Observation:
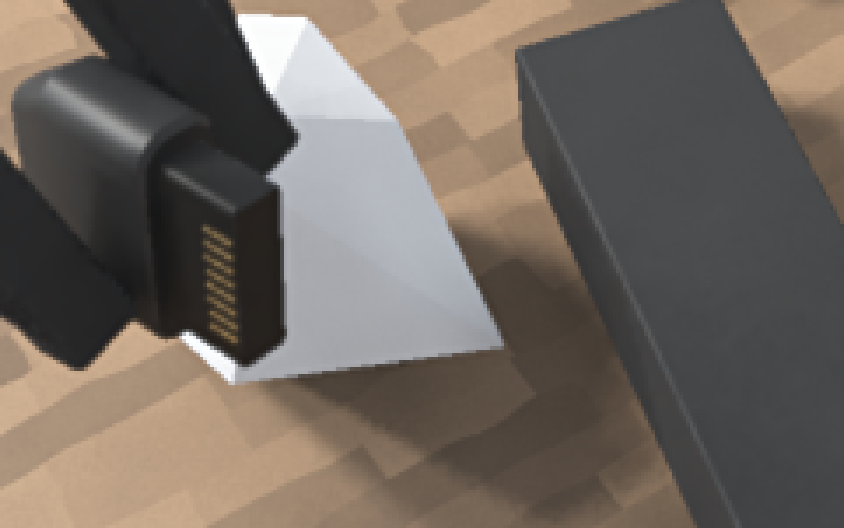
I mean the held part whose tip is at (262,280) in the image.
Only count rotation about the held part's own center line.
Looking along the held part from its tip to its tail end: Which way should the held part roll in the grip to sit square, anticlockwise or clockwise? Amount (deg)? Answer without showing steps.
anticlockwise, 22 deg
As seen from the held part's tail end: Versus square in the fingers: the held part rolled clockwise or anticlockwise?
anticlockwise
